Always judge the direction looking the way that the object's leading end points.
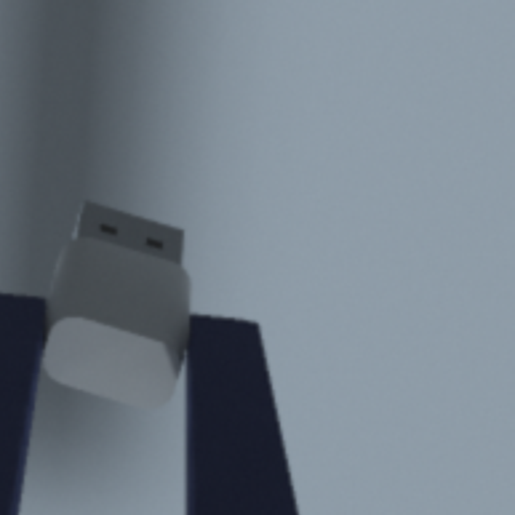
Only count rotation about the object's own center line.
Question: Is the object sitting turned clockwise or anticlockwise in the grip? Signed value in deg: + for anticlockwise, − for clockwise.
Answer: -11
